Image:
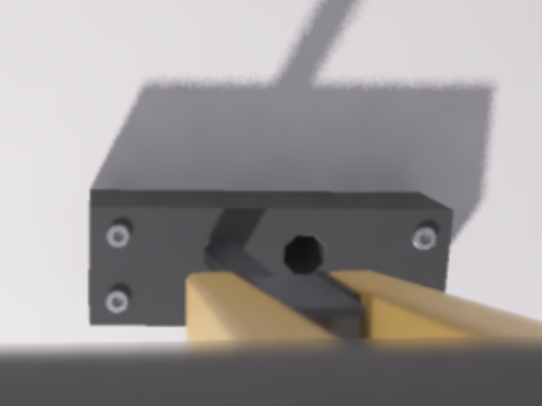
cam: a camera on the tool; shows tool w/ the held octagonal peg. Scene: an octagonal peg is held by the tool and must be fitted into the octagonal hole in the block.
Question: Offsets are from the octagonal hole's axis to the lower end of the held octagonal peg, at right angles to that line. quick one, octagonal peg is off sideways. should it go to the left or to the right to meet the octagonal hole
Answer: to the right
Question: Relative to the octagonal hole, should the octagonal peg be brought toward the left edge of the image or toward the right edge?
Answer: It should be brought toward the right edge.
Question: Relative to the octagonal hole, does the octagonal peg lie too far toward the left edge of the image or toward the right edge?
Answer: It lies too far toward the left edge.
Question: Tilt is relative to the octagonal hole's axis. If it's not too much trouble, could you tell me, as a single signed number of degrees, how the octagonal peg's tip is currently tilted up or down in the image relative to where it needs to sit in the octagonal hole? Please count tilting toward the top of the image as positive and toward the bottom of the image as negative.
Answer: -6°
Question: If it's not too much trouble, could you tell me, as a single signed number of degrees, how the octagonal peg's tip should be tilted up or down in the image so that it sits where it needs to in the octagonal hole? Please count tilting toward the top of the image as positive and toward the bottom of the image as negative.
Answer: +6°
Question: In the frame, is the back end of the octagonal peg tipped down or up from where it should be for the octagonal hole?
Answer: up
